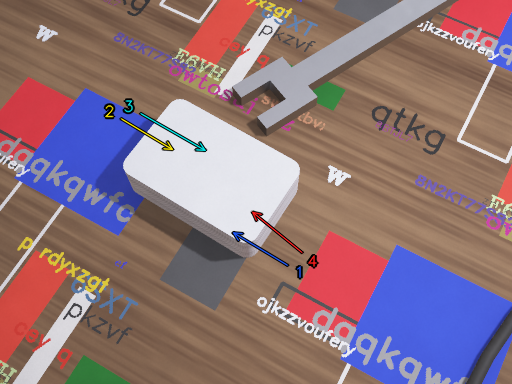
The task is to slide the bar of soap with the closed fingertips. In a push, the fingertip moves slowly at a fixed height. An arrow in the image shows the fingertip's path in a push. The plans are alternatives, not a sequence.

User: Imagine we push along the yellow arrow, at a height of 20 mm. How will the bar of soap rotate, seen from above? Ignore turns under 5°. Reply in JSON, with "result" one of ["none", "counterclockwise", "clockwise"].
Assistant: {"result": "none"}

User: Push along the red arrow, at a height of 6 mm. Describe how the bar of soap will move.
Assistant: It slides along with almost no turn.
